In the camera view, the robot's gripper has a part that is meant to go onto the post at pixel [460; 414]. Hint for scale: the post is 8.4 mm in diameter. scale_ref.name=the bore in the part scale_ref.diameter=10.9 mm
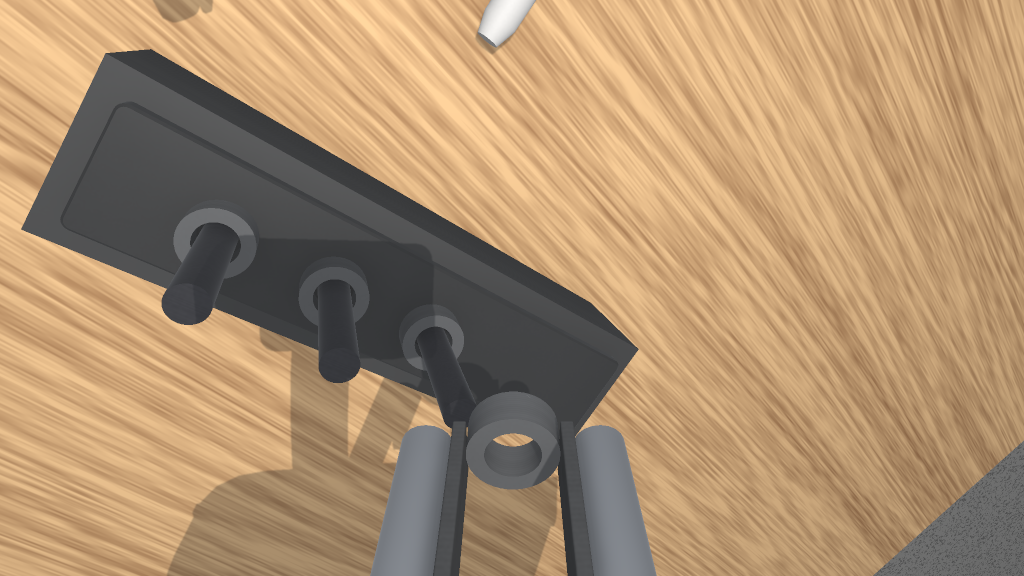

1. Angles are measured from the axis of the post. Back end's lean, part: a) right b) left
b
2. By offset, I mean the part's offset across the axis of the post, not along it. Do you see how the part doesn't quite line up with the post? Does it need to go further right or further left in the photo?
It needs to go further left.
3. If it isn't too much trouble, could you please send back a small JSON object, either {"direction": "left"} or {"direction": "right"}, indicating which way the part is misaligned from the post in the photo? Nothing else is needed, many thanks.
{"direction": "right"}
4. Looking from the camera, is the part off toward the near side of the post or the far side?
Near side
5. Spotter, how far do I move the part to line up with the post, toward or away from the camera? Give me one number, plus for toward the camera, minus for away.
-7 mm
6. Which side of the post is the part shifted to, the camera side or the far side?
The camera side, 7 mm.
